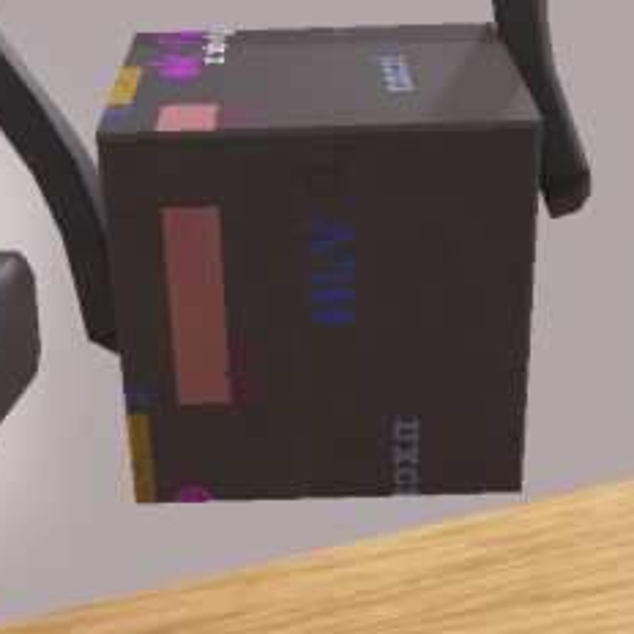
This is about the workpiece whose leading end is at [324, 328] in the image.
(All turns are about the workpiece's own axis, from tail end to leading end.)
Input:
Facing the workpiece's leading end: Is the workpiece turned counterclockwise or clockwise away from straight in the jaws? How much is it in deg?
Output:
18° clockwise

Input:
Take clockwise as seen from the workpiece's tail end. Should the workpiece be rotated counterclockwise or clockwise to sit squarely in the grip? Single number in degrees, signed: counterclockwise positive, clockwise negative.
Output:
-18

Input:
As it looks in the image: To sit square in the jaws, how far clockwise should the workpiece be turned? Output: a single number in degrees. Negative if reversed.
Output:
-18

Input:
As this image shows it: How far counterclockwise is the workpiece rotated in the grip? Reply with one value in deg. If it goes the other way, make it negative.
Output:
-18

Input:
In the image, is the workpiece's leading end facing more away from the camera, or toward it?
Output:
toward
